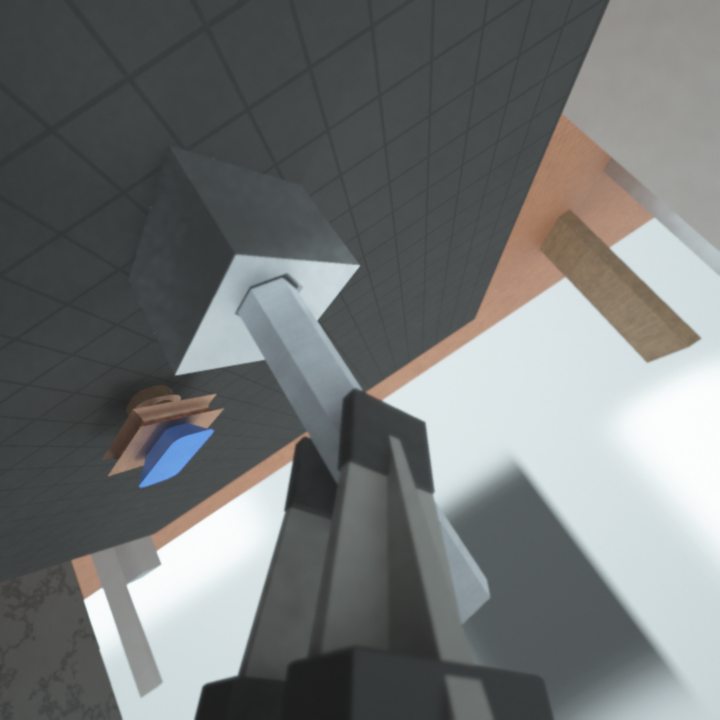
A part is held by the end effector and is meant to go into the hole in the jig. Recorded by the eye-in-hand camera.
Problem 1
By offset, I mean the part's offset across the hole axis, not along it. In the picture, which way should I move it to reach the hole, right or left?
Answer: right
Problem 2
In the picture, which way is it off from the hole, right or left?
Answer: left
